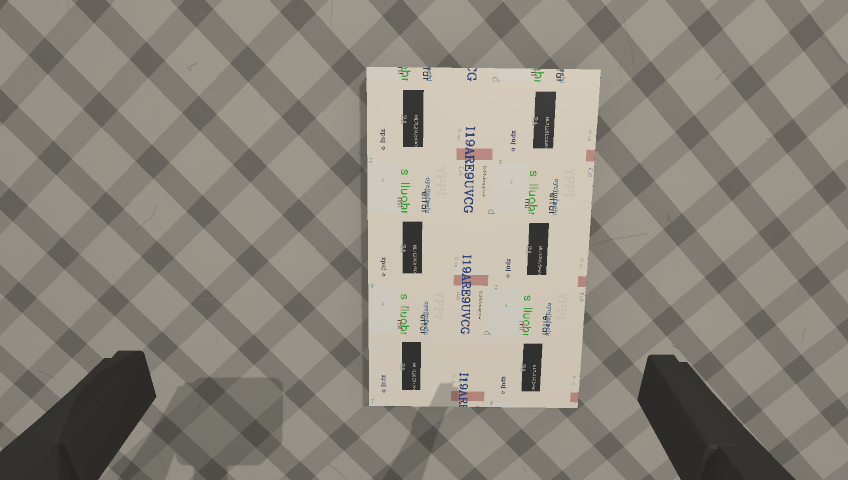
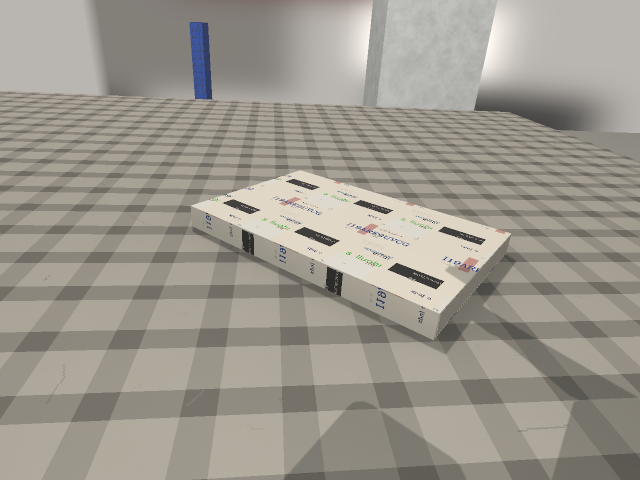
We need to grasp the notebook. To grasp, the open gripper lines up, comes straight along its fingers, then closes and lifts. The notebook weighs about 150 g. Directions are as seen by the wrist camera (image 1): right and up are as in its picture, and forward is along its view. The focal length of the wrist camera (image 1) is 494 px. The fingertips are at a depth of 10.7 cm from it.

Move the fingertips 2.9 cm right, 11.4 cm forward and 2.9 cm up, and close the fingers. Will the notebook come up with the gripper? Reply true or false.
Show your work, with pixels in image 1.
Open fingertips: [358, 240] and [594, 242]
Their height above the table: 0.8 cm
Way in: clear.
The fingers overlap it by 0.6 cm from their tips.
Width at the pads: 9.6 cm
Once gripped, the pads press on it head-on.
Weight: about 150 g
Center of mass: [476, 244]
The pads can hold that.
Answer: true
